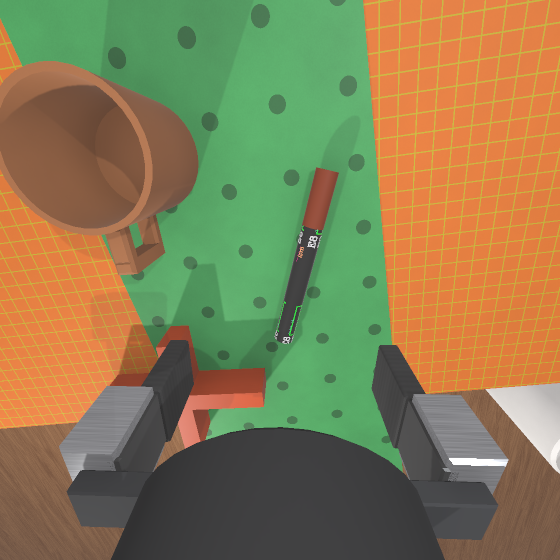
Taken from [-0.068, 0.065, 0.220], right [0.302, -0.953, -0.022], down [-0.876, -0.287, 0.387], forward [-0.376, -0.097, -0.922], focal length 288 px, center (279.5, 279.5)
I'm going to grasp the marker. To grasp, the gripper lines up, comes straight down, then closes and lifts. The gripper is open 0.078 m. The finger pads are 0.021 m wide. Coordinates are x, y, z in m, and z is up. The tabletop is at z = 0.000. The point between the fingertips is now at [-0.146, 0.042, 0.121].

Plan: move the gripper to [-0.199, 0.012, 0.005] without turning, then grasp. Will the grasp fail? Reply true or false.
false

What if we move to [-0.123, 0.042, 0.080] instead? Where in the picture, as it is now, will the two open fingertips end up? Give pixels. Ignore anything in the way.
[223, 279] and [371, 282]

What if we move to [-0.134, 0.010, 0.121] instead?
[269, 361] and [455, 365]

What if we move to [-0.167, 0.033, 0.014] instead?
[237, 298] and [335, 301]

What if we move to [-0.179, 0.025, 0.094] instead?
[224, 385] and [363, 388]

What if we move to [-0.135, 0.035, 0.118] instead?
[213, 342] and [397, 347]

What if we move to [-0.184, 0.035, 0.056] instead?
[219, 347] and [332, 349]

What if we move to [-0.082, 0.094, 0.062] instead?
[148, 167] and [300, 170]

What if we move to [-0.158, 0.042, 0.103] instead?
[196, 359] and [352, 362]
